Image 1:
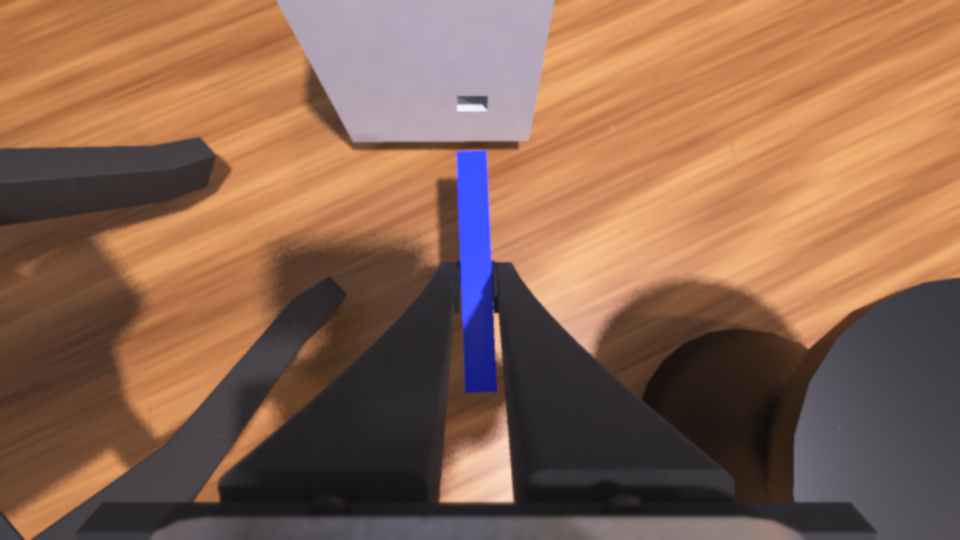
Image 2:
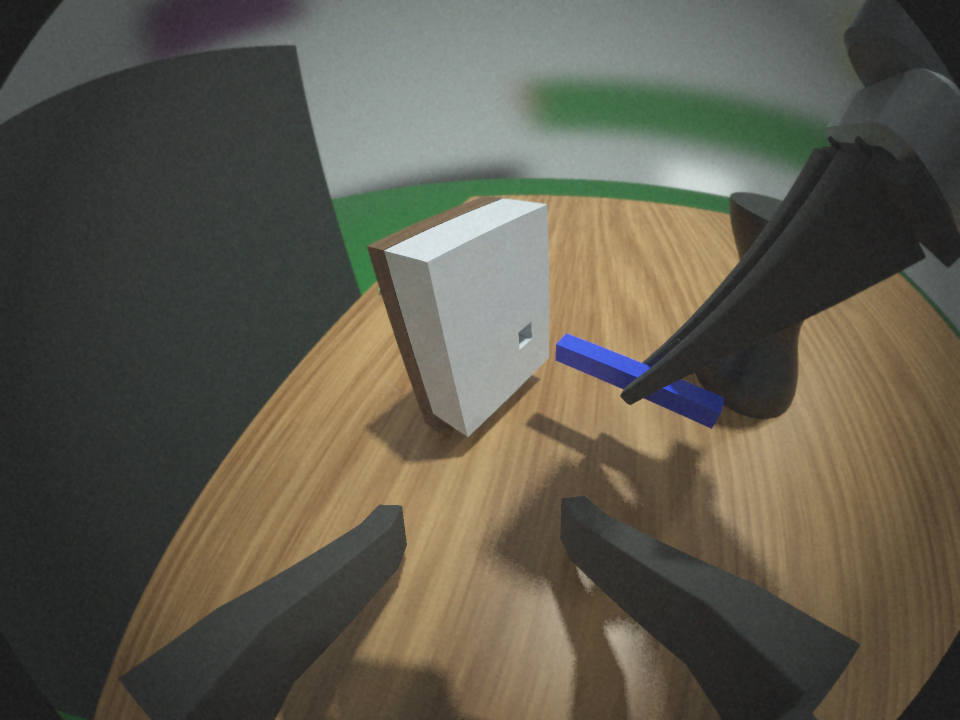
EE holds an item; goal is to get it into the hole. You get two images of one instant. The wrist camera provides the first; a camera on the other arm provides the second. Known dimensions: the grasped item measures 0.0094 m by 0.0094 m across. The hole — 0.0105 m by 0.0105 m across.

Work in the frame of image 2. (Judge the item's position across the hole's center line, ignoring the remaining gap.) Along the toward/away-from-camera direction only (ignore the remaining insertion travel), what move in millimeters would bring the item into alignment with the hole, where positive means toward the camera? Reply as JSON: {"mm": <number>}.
{"mm": -1.5}
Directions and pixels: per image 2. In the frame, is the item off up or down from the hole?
up
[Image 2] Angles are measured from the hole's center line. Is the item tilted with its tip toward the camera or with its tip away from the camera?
It's tilted 2° with its tip toward the camera.
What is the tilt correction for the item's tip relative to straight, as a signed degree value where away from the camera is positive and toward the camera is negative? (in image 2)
+2°
